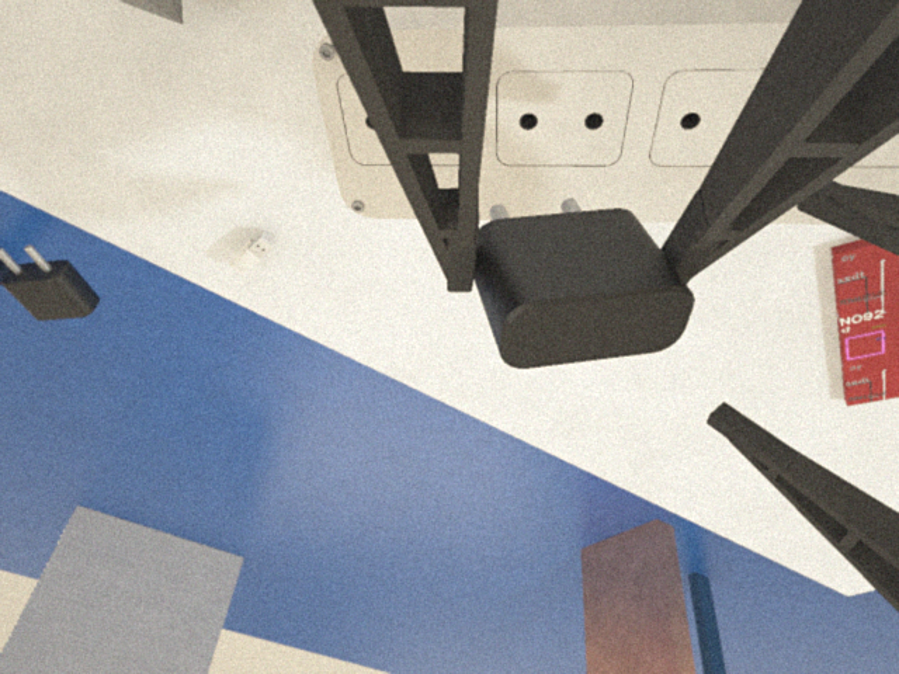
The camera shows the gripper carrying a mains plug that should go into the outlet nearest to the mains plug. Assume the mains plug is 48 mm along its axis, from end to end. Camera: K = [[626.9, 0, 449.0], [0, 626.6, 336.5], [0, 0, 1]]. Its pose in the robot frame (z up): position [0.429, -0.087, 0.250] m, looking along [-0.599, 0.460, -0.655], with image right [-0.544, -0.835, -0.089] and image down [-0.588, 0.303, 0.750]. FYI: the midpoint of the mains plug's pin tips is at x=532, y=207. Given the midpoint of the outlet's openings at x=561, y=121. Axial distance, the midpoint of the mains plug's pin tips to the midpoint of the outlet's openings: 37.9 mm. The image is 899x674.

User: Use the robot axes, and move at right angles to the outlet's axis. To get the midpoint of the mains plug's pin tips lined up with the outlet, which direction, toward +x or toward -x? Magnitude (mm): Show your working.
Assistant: Move to the right ≈ 8.2 mm, along [-0.43, -0.91, 0.00]
Move away from the viewer ≈ -1.7 mm, along [-0.91, 0.43, 0.00]
x: 8.2 × -0.43 + -1.7 × -0.91 = -2.0 mm
So: 2.0 mm -x
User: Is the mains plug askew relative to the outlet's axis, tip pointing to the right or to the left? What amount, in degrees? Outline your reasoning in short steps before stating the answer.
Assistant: Tip at x=532, y=207
30 mm back along its center line: x=569, y=276
If it were straight, that would be at x=532, y=288
The difference has a component of 37.5 px to the right
At about 4.49 px/mm, that's 37.5 / 4.49 = 8.4 mm
Its tail end leans asin(8.4 / 30) = 16° that way, so its tip points to the left
So: 16° left
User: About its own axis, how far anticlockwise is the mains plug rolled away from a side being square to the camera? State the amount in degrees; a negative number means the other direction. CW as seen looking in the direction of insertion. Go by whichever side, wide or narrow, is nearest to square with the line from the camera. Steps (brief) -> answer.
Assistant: Across its tip, its midline runs from x=489, y=211 to x=575, y=203
Square to the camera, that would run from x=493, y=229 to x=573, y=184
So it's rolled about 29° clockwise
So: -29
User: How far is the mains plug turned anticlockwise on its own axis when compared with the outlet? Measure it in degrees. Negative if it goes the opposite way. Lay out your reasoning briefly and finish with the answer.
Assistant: Across its tip, its midline runs from x=489, y=211 to x=575, y=203
Matched to the outlet, that would run from x=489, y=213 to x=576, y=200
So it's rolled about 4° clockwise
So: -4
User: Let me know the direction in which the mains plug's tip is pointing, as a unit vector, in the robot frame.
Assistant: [0.06, 0.28, -0.96]
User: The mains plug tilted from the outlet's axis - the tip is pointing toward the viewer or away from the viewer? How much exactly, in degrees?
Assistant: 4° away
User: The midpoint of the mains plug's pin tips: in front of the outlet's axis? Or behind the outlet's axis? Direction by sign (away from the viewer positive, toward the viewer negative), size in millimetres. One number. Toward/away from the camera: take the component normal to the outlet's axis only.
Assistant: +1.7
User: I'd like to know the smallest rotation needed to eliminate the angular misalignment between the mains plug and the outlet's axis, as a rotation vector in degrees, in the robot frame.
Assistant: [-16, 3, 0]
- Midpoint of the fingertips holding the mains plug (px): x=562, y=277
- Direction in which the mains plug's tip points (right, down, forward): [-0.18, -0.67, 0.72]
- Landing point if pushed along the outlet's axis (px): x=533, y=129
